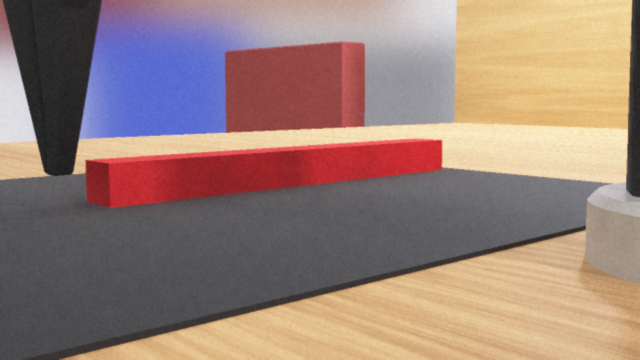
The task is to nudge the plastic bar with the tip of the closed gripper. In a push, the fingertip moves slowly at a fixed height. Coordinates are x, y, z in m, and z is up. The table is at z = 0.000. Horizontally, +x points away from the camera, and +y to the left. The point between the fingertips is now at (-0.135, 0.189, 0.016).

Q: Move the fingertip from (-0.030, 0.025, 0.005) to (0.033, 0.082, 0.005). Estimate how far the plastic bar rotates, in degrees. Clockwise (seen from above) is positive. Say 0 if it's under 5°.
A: -30
